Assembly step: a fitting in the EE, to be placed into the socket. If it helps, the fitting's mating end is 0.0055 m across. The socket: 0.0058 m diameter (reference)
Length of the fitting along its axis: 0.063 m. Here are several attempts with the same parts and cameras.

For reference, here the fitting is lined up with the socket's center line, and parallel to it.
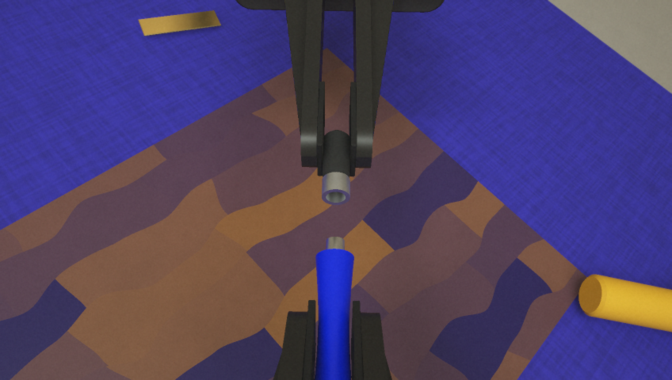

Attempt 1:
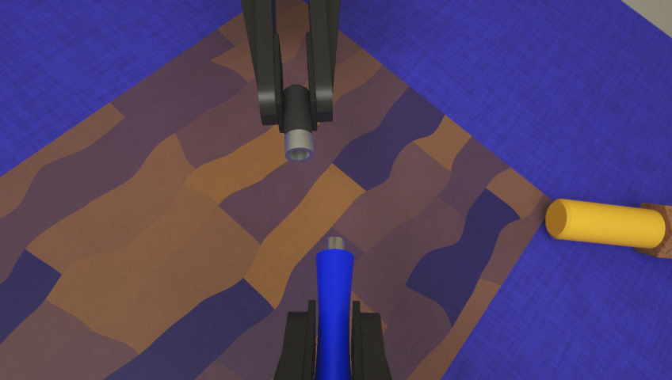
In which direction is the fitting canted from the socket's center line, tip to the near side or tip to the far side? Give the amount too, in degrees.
Far side, 7°
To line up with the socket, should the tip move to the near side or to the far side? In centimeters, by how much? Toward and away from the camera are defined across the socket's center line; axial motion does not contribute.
Near side, 0.5 cm
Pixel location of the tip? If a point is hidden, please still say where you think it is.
(335, 241)

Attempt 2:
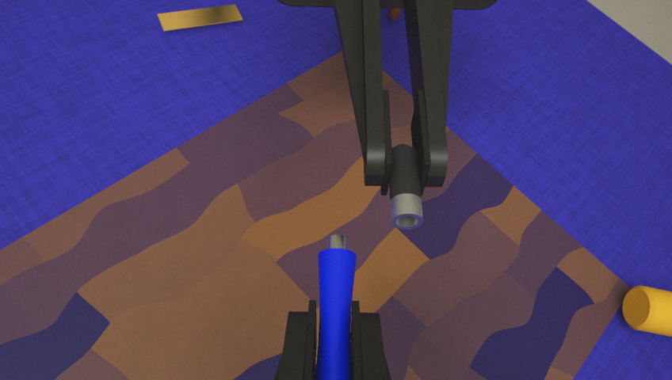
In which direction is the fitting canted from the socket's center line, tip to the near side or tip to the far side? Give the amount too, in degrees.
Near side, 3°
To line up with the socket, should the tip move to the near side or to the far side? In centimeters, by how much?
Near side, 0.7 cm
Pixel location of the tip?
(337, 238)

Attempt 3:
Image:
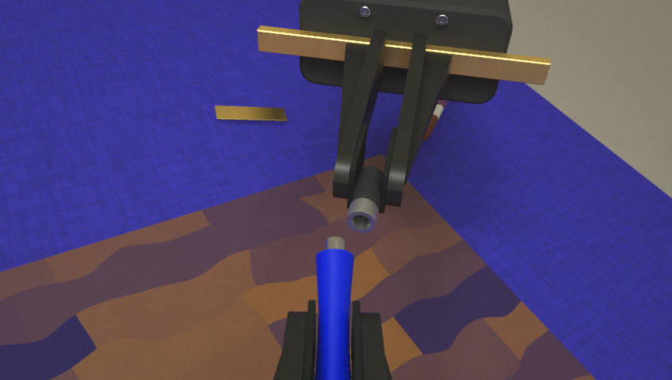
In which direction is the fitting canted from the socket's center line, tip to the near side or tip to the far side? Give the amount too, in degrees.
Near side, 14°
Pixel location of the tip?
(335, 241)

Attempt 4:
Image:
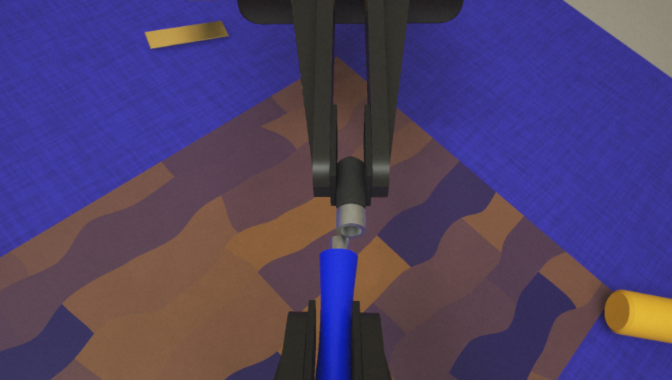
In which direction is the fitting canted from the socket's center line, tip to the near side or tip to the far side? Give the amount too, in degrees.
Near side, 2°
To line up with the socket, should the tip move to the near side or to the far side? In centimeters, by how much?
Near side, 0.3 cm
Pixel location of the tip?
(339, 239)

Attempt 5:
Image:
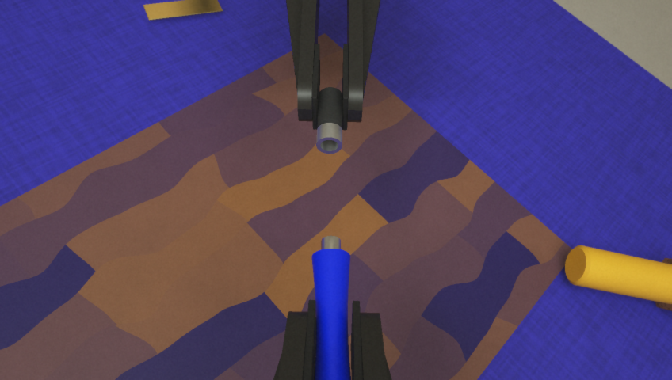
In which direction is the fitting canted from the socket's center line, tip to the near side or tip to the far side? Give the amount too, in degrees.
Near side, 2°
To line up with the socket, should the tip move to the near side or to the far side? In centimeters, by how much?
Far side, 0.4 cm
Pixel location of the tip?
(330, 240)

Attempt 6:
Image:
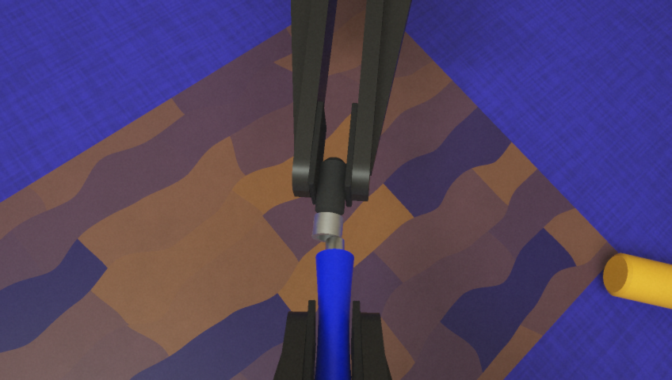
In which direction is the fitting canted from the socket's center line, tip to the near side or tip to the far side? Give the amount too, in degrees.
Far side, 12°
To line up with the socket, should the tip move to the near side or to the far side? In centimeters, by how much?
0.0 cm
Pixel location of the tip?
(335, 241)

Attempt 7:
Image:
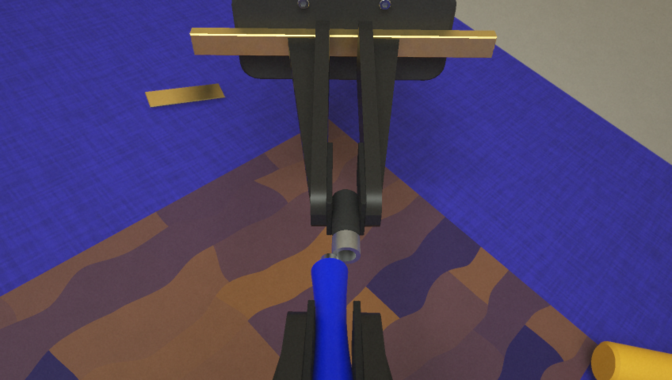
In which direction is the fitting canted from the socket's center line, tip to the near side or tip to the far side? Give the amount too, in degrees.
Far side, 15°
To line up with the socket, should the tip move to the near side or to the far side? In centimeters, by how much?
Near side, 0.1 cm
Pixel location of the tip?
(329, 260)
